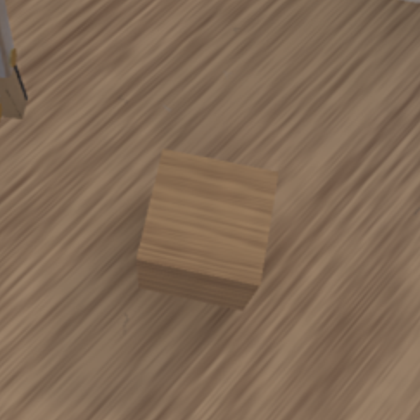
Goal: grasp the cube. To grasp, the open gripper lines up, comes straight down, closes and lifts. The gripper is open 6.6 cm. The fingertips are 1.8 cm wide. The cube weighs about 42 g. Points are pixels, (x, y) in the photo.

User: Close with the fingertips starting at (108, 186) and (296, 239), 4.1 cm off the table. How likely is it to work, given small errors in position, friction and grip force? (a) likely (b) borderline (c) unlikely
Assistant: b
